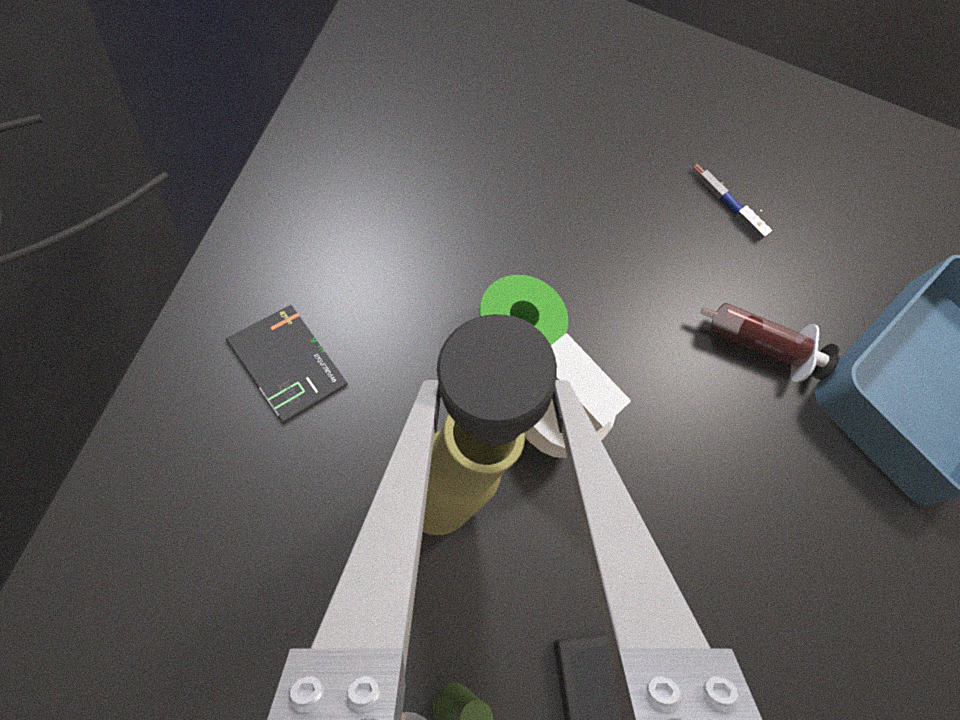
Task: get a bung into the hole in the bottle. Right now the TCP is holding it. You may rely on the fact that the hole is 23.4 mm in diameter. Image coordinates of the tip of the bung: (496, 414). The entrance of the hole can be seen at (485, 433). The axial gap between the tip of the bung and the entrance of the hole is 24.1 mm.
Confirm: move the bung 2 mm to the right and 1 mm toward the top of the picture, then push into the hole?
Not yet. Swing the bung's back end 13 degrees to the right, pivoting on its lower end. Then make that move, and push it straight in.
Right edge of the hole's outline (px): (516, 435)
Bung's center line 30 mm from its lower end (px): (496, 380)
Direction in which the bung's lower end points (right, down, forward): [0.02, 0.40, 0.92]
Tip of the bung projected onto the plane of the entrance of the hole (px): (480, 436)
